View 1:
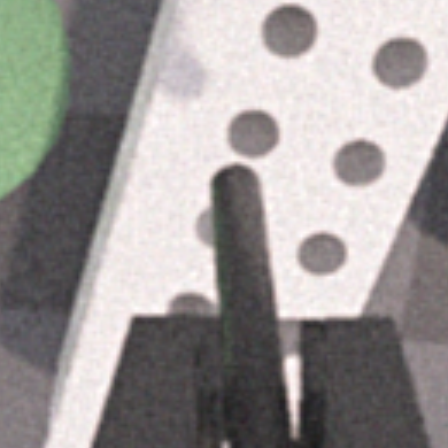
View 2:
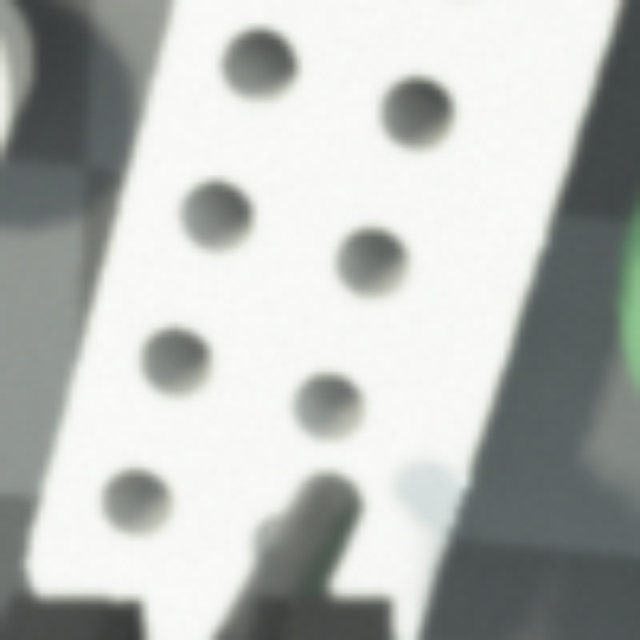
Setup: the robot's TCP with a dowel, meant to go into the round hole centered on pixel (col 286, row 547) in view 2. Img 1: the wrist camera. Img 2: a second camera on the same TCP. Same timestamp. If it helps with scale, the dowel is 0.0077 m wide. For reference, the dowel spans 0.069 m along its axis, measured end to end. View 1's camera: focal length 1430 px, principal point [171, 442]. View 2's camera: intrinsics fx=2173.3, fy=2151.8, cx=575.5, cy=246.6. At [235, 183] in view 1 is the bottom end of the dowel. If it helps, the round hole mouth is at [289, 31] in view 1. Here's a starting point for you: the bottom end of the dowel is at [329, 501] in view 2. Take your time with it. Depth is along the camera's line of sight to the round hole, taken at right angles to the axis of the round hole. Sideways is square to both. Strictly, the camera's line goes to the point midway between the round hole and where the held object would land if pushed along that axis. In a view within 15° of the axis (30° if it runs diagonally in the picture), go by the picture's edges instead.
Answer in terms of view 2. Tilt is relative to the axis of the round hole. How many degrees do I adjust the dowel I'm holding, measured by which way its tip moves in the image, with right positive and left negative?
-3°

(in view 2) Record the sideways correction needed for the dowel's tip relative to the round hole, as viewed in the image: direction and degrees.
Left, 3°

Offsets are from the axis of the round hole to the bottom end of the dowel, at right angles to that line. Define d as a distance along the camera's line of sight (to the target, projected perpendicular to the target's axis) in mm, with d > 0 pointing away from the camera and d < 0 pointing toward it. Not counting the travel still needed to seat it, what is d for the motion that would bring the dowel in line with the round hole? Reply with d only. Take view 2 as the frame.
15

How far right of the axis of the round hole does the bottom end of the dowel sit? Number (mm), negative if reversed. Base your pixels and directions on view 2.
3

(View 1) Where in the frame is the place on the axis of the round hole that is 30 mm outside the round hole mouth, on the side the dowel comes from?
[295, 128]

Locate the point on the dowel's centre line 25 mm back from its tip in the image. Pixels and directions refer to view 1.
[244, 282]

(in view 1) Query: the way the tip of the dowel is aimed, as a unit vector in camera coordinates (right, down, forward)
[-0.01, -0.64, 0.77]

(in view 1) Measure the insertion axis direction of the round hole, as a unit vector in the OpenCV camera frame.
[0.04, -0.64, 0.77]

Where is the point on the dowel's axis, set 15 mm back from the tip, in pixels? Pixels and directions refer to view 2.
[300, 558]

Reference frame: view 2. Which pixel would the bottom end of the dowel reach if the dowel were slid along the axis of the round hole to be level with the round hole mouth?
[354, 433]

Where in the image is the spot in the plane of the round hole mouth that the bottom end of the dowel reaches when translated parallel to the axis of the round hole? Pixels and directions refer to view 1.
[235, 116]
